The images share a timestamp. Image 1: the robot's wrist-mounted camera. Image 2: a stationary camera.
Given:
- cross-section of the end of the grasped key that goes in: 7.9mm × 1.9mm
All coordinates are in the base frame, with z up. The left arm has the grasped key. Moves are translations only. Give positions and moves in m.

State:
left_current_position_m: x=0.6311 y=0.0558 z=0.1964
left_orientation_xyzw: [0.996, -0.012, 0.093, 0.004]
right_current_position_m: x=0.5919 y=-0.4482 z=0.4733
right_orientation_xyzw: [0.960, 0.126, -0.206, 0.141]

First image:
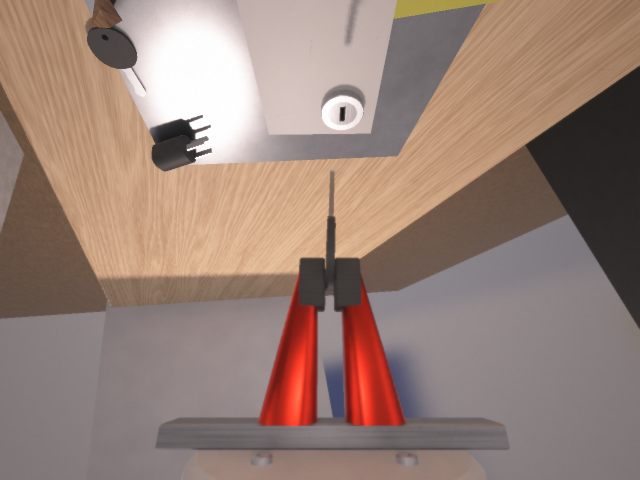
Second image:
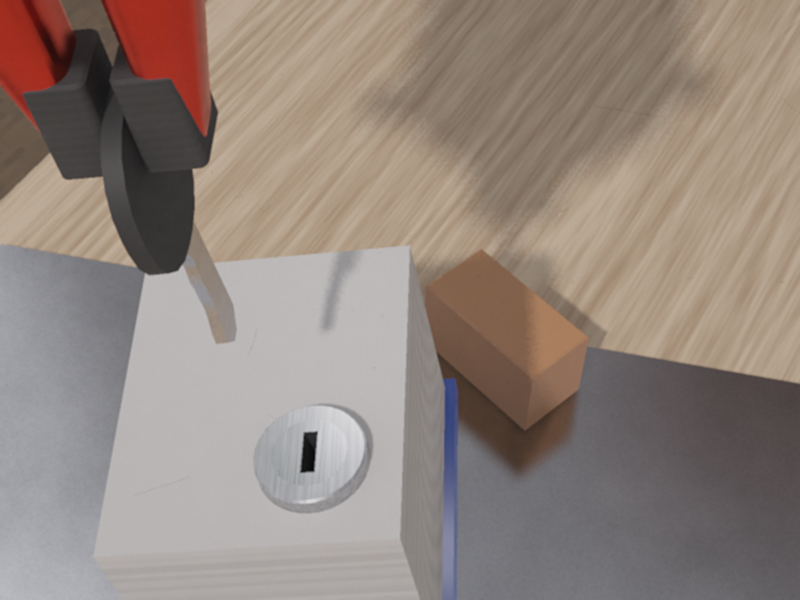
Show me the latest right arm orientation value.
[0.960, 0.126, -0.206, 0.141]
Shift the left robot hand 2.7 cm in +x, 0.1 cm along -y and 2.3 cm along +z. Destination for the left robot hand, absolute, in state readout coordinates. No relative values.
x=0.6581 y=0.0548 z=0.2194
